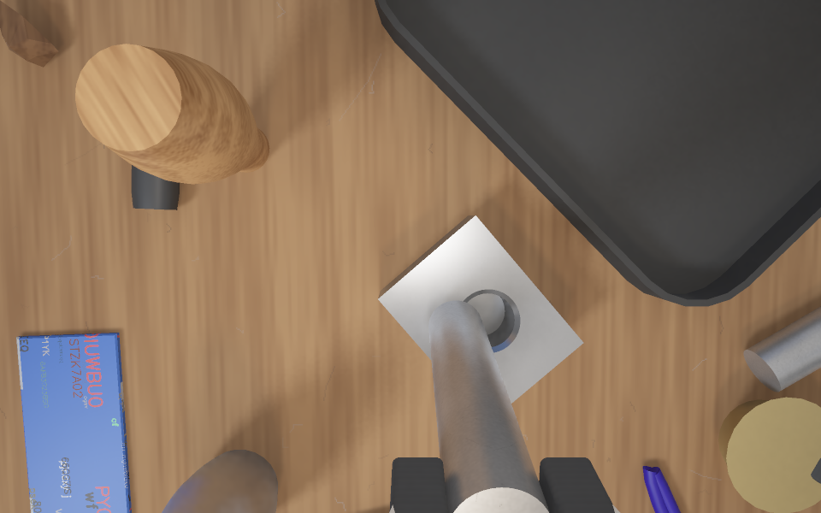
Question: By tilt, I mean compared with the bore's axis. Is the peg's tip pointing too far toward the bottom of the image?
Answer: No
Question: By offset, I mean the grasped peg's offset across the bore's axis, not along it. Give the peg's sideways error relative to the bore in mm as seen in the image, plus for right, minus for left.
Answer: -11.9 mm
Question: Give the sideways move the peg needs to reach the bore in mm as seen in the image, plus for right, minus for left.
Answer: +11.9 mm
